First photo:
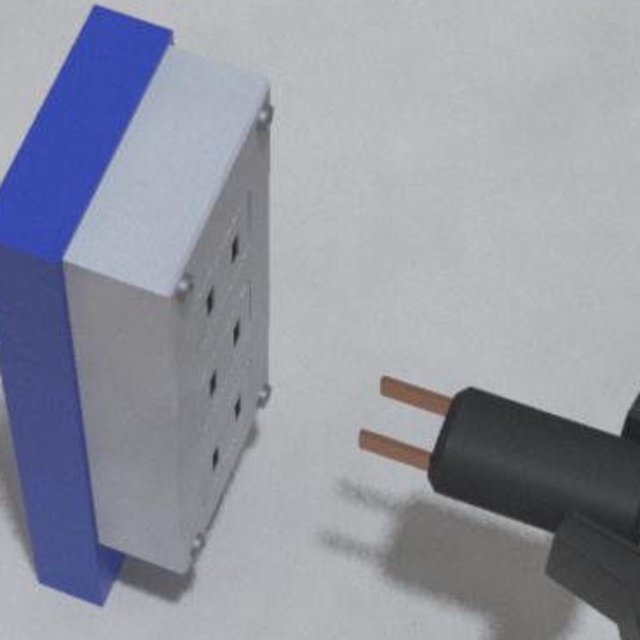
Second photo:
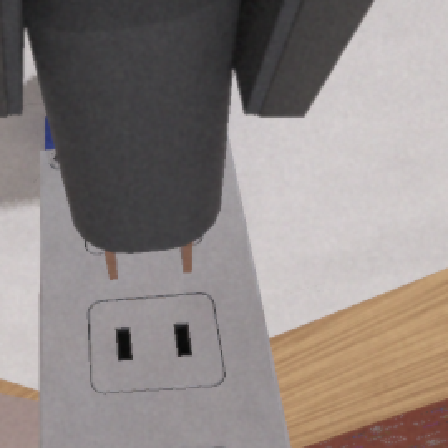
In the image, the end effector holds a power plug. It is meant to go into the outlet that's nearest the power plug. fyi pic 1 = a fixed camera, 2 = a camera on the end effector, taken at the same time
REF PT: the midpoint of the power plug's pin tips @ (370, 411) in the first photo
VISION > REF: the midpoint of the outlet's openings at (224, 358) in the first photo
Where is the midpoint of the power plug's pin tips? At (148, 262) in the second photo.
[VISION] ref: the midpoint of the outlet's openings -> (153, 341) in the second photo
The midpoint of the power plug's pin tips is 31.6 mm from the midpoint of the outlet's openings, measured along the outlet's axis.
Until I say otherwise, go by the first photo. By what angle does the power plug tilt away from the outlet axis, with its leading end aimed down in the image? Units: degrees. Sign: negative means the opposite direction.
1
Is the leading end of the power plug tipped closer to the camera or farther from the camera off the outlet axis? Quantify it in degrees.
0 degrees
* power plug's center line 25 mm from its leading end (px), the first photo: (488, 451)
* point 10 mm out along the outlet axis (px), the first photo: (270, 374)
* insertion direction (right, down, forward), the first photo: [-0.93, -0.32, 0.21]
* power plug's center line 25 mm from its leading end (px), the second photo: (141, 170)
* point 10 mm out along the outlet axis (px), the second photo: (152, 320)
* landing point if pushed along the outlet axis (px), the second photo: (153, 340)
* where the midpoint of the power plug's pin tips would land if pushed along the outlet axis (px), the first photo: (224, 358)
